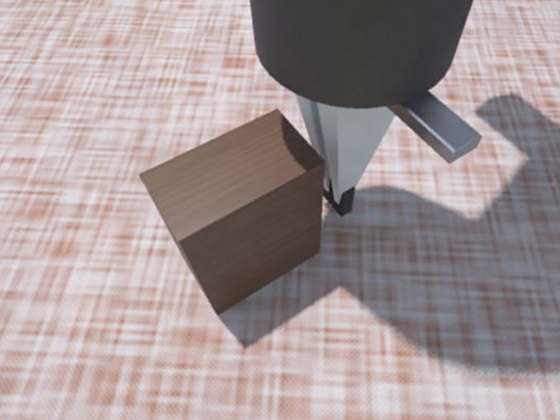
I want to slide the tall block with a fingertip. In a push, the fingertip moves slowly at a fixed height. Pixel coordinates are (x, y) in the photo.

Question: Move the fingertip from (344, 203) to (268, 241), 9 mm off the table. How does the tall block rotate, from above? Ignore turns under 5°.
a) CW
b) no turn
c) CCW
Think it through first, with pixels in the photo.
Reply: In the photo, it goes mostly left.
The center of mass is at (244, 220). Projected to the push's height, it's at (251, 249).
The push's line passes through the center of mass.
Pushing left, through the center of mass, slides it with almost no turn.
Answer: b
